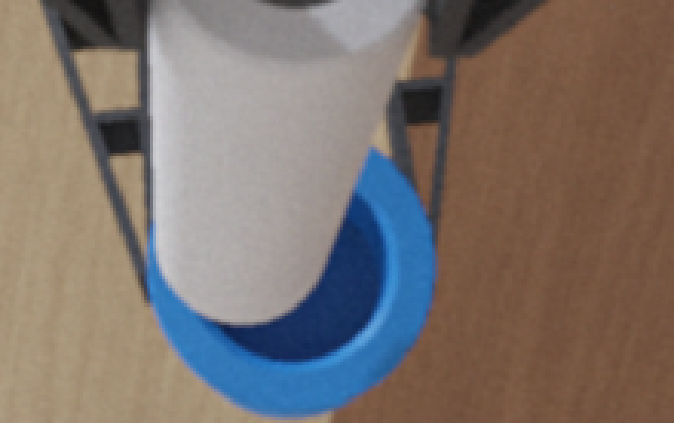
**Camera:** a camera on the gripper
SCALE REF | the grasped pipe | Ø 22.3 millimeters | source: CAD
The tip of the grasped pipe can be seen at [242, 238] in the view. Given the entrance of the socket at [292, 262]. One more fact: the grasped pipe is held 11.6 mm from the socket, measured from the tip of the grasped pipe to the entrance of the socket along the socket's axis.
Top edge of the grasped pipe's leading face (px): [242, 156]
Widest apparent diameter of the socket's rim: 197 px
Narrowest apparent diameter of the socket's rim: 194 px
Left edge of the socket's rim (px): [194, 262]
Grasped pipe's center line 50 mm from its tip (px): [264, 107]
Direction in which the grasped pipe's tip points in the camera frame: [-0.06, 0.40, 0.92]
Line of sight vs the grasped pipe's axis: 15.1°
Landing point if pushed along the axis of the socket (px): [244, 249]
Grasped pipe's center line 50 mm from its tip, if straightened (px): [230, 170]
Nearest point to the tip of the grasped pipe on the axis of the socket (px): [292, 251]
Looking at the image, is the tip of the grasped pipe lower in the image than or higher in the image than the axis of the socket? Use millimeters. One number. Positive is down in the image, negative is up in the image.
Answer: -1.8
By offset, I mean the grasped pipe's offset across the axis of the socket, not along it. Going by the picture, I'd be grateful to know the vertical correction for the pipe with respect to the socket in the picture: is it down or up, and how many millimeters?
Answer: Down, 1.8 mm
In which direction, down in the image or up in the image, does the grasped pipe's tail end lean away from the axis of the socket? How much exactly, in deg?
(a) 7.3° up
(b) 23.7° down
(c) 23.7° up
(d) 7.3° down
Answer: a
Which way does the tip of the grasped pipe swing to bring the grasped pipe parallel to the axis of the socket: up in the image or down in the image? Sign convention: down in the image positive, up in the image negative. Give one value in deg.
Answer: -7.3
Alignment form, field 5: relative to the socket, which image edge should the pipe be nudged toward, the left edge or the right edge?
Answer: Right edge
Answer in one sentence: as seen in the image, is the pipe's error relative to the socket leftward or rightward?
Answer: Its error is leftward.
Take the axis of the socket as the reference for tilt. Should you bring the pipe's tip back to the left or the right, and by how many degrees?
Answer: The right, 3.9°
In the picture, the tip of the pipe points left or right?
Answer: left
